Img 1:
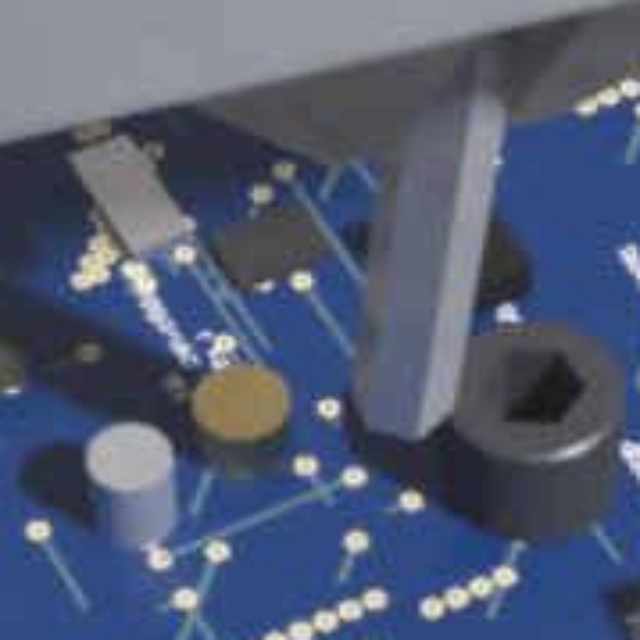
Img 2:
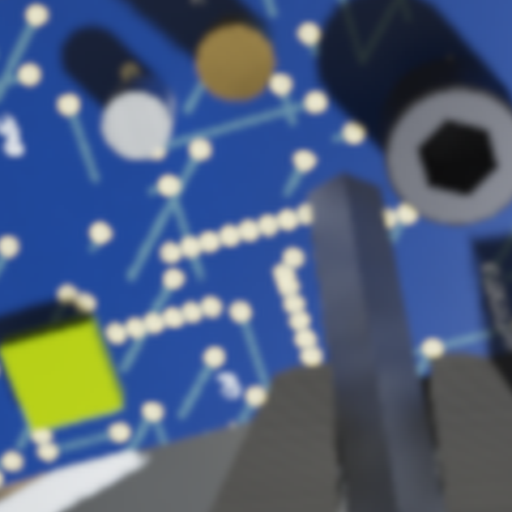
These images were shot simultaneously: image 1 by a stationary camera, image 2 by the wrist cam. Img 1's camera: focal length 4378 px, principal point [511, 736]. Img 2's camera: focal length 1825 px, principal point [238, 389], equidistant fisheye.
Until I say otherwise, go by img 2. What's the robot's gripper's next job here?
Swing the gripped driver bit's rear end 2° left and 9° toward the camera, pivoting on its tip. Twist it 11° counterclockwise, as seen from its rear end. Move the gripped driver bit 10 mm right and 1 mm toward the camera. Then push it straight in.
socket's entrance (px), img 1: [532, 386]
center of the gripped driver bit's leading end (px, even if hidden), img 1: [401, 399]
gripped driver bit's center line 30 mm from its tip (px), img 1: [440, 149]
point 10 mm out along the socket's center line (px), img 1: [535, 292]
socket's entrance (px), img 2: [457, 158]
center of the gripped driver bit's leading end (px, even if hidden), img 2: [345, 206]
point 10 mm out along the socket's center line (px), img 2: [467, 195]
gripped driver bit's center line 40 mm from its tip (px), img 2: [391, 489]
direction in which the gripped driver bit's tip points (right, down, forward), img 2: [-0.03, -0.56, 0.83]
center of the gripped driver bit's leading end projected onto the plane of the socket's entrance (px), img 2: [344, 188]
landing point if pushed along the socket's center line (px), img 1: [401, 440]
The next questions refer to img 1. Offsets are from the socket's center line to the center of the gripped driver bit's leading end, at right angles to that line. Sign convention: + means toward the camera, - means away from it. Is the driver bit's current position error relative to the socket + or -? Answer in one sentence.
The error is +.
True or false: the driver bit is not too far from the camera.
True
